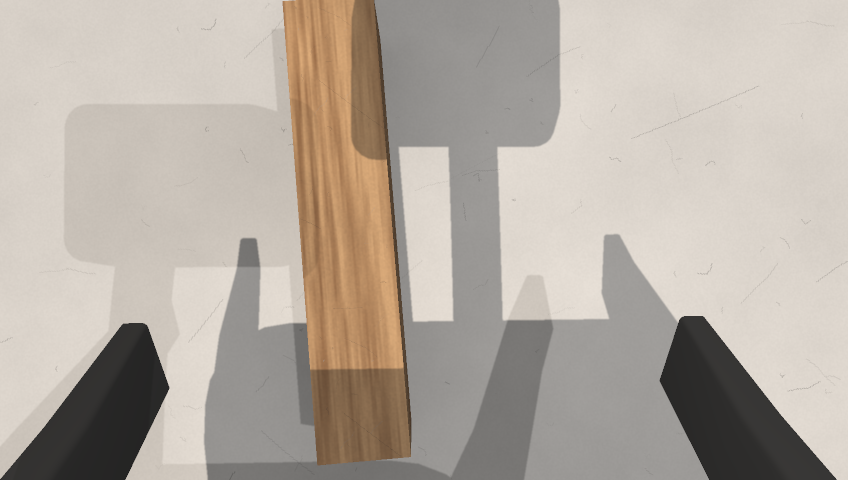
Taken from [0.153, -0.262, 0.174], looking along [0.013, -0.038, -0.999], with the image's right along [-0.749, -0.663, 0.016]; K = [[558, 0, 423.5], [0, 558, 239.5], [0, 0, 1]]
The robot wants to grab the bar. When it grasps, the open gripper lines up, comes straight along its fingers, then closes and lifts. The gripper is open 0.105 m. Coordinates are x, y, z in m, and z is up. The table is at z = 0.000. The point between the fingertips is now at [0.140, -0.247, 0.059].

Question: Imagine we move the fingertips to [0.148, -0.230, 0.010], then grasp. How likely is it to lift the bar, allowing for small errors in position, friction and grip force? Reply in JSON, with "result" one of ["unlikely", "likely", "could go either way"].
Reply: {"result": "likely"}

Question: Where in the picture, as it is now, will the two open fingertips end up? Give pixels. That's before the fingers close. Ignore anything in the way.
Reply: [174, 356] and [535, 351]

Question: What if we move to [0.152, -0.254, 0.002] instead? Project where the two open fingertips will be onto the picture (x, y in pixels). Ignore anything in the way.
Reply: [229, 285] and [571, 281]

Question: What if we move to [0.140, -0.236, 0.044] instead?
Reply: [155, 384] and [608, 377]
